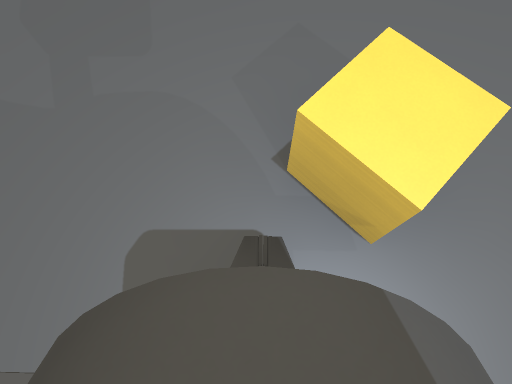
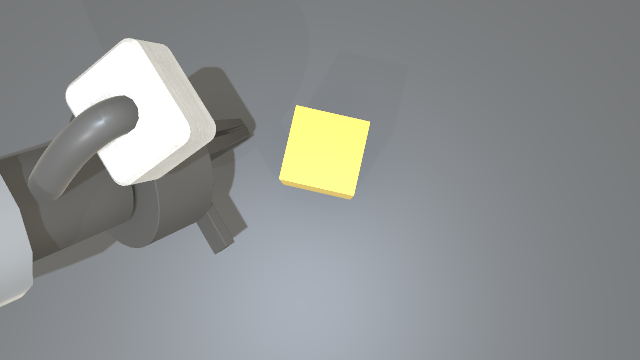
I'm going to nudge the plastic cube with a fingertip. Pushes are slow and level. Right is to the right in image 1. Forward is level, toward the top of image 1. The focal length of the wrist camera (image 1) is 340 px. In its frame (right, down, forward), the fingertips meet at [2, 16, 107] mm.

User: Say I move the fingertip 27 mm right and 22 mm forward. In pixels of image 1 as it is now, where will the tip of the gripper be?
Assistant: [343, 177]

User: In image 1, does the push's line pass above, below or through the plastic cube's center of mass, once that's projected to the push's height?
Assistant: Through it

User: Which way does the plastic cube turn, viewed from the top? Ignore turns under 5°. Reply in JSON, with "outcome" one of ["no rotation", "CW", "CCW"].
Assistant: {"outcome": "no rotation"}

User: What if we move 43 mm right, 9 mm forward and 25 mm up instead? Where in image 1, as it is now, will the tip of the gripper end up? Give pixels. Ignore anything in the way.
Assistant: [432, 187]

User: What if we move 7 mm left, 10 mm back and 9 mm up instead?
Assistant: [238, 269]
